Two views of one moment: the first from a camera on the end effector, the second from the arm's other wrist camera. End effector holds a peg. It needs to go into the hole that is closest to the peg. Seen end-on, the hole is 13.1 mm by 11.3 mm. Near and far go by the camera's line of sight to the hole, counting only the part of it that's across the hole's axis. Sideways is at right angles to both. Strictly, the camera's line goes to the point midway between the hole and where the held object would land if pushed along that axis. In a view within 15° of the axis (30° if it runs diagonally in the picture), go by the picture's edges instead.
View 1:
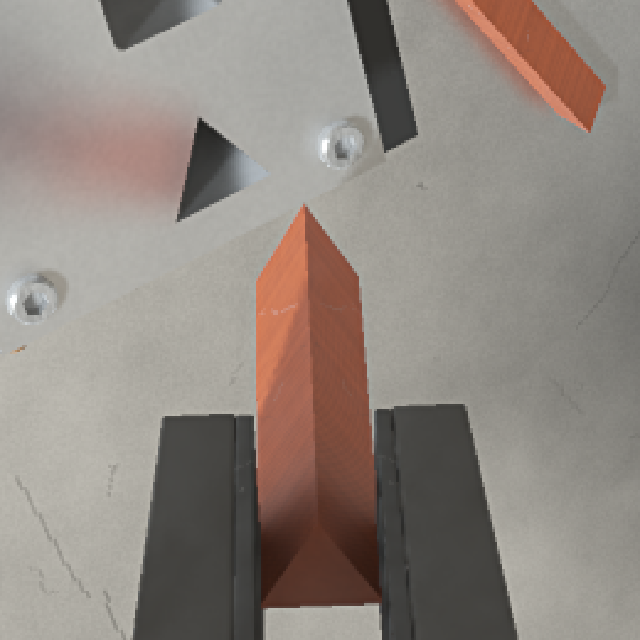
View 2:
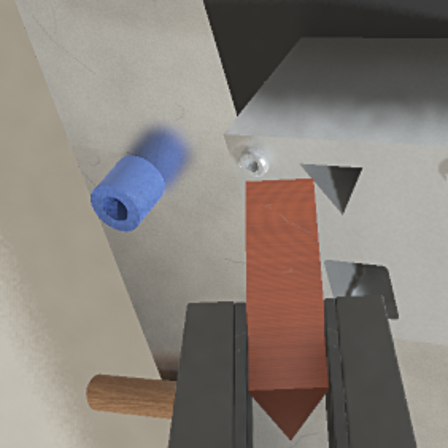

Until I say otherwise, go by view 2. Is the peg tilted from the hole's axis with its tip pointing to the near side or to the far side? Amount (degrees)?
far side, 19°
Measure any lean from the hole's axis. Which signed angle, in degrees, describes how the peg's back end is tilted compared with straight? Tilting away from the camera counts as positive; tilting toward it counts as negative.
-19°
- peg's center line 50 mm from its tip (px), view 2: (288, 387)
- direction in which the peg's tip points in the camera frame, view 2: [0.01, -0.62, 0.78]
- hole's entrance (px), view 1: (215, 171)
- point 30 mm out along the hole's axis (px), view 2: (264, 286)
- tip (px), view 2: (280, 196)
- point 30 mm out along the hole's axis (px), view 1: (339, 274)
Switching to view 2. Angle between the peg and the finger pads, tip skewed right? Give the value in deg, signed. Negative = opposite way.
0
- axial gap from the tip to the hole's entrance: 1.39 cm
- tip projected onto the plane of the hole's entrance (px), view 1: (251, 208)
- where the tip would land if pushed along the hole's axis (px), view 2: (312, 151)
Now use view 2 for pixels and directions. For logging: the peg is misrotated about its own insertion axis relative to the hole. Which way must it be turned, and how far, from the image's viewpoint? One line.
counterclockwise 11 degrees
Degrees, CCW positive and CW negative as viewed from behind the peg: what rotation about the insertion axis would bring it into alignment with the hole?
11°
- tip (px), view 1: (306, 254)
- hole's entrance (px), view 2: (334, 182)
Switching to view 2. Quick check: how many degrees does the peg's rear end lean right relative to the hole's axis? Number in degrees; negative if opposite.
20
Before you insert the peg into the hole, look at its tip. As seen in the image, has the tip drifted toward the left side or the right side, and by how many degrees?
The left side, 20 degrees
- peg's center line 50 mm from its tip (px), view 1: (319, 550)
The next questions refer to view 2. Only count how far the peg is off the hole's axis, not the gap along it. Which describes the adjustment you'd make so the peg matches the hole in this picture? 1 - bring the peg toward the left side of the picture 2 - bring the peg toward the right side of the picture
2
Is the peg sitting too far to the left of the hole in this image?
Yes
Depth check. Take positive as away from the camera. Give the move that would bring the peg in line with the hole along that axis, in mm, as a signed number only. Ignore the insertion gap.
+3.3
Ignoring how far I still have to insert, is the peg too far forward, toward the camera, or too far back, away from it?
It's too far forward.
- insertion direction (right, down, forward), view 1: [-0.44, -0.46, 0.78]
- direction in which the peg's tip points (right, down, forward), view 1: [0.01, -0.62, 0.78]
